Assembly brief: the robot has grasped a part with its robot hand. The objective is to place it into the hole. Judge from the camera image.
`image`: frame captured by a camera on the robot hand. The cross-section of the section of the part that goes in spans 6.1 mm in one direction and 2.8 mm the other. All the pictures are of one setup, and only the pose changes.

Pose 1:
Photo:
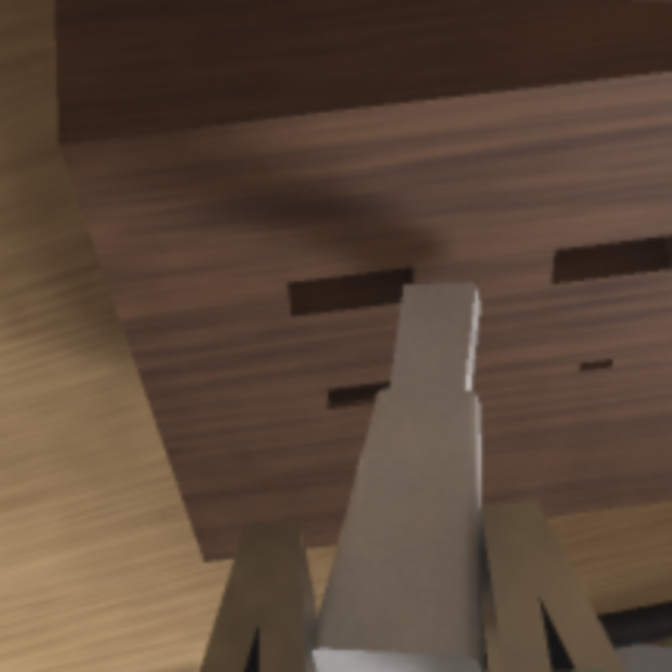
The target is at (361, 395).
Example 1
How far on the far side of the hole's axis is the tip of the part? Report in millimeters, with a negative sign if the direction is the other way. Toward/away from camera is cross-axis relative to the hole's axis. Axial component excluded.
-17.9
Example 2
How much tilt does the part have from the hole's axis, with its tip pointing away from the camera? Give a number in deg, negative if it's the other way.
1
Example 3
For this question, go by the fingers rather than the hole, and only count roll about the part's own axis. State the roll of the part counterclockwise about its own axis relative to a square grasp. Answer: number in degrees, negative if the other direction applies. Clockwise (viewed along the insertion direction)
8
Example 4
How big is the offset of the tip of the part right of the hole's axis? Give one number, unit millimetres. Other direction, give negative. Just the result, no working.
8.6

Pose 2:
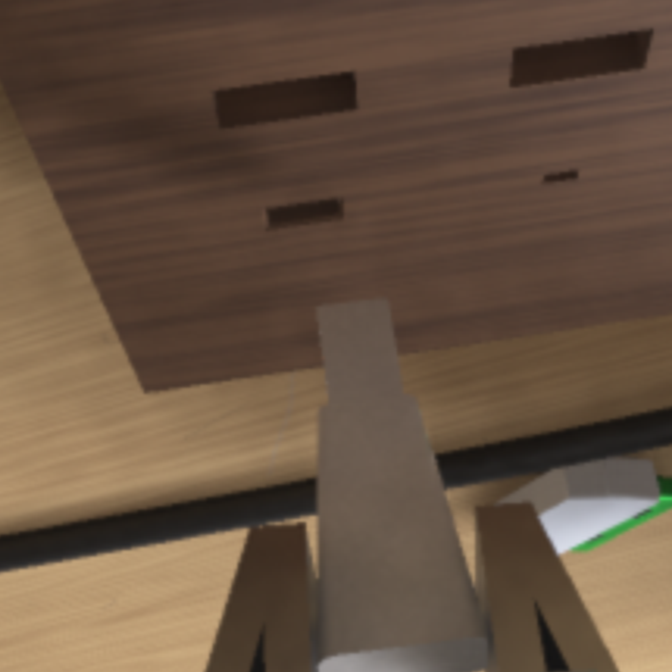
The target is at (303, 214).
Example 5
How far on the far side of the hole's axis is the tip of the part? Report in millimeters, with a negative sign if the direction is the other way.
0.9
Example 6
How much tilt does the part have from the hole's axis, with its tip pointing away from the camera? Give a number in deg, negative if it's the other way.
13
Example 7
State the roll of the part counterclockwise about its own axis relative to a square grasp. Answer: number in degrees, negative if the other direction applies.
-1
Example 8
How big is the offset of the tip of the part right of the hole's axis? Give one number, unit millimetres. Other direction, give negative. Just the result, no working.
2.9

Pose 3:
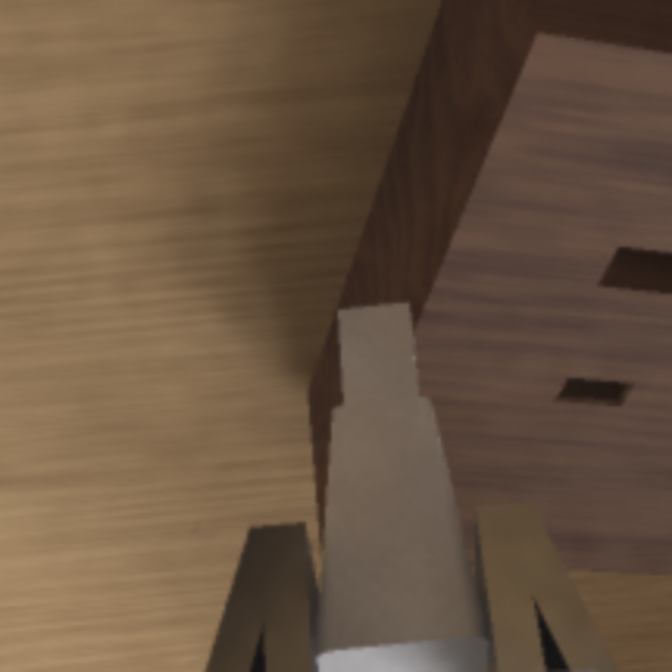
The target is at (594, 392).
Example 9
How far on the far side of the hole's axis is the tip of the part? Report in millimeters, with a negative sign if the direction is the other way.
-18.7
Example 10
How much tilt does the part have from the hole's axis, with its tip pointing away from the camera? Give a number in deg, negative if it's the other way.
1
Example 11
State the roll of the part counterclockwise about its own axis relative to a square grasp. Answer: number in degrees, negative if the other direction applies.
3
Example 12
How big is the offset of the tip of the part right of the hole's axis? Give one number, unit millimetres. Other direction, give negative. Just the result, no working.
-18.4

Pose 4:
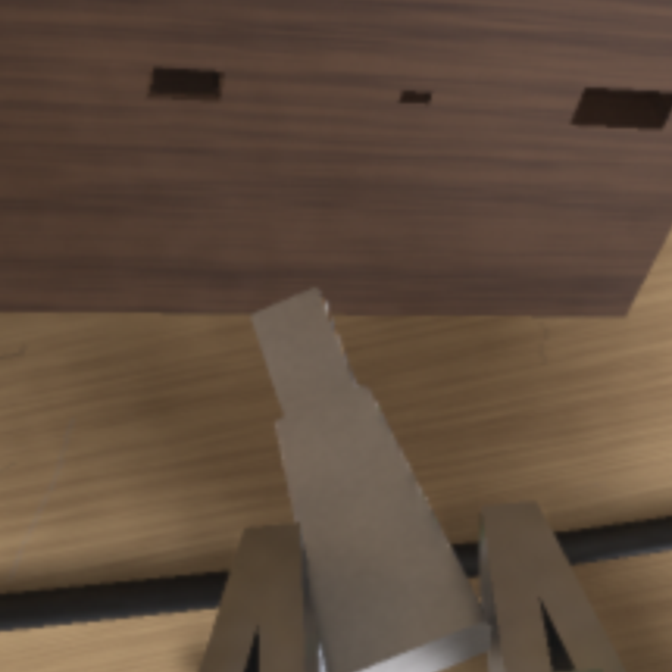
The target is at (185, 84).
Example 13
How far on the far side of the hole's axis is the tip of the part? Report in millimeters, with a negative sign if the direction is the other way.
0.7
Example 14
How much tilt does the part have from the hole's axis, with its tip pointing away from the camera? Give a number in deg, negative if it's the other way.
-5
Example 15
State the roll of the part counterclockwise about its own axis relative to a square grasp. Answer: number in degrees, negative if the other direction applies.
13
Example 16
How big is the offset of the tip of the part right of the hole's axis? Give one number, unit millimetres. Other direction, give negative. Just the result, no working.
5.5

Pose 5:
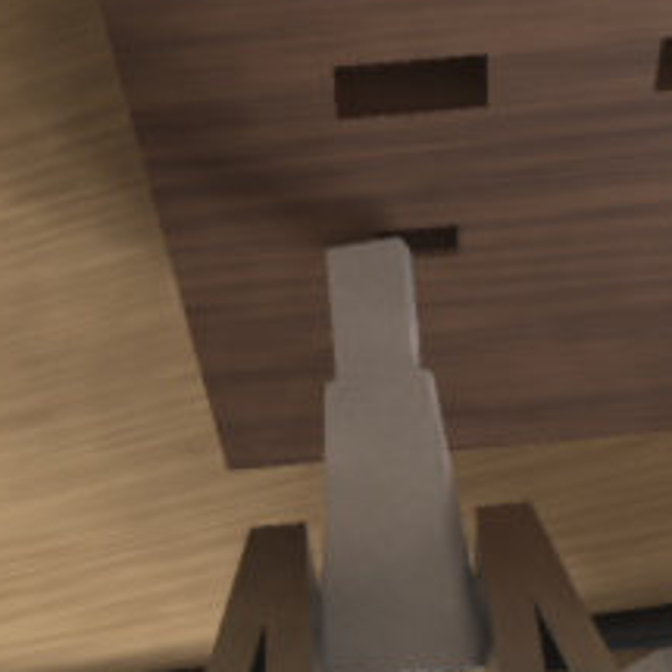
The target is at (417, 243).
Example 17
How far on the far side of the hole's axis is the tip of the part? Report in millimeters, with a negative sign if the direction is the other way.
-1.2
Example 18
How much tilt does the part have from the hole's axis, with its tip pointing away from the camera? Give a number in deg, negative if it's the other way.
-21
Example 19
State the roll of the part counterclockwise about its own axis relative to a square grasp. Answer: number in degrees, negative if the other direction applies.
14
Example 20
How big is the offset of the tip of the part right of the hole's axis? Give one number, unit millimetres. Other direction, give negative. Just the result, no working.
-4.0
